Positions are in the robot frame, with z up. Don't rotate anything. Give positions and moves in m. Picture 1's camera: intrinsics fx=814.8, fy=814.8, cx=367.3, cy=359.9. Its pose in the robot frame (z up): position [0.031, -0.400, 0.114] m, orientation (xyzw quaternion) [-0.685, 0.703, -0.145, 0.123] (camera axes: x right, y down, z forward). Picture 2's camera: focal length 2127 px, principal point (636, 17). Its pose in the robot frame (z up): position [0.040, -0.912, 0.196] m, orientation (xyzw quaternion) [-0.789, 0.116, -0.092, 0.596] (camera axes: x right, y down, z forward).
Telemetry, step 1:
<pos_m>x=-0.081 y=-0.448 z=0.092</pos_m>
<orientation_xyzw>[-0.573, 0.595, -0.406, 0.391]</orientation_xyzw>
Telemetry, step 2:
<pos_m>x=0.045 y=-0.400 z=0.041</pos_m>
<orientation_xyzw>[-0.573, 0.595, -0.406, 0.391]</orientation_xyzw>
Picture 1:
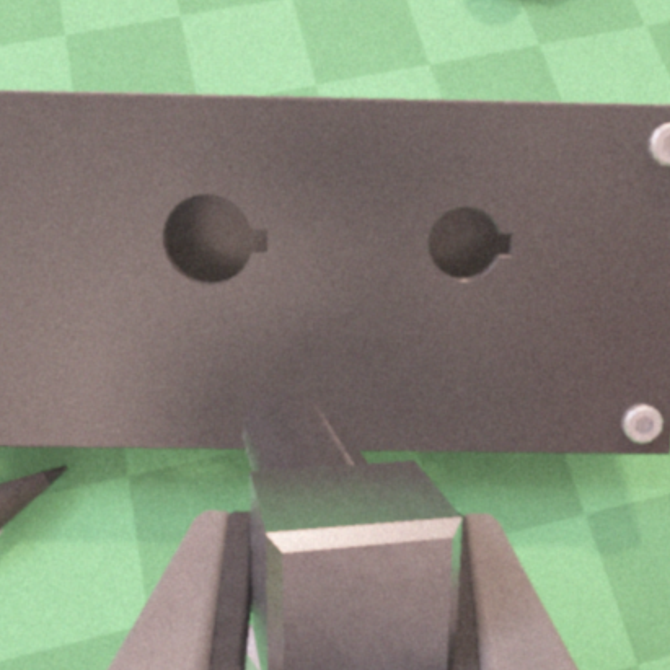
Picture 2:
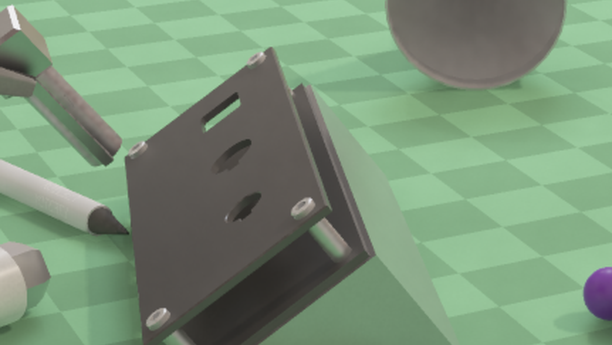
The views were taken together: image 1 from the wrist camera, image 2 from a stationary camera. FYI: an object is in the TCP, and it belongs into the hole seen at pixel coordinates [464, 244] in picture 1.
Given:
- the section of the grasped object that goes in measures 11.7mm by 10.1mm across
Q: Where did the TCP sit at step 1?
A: x=-0.081 y=-0.448 z=0.092
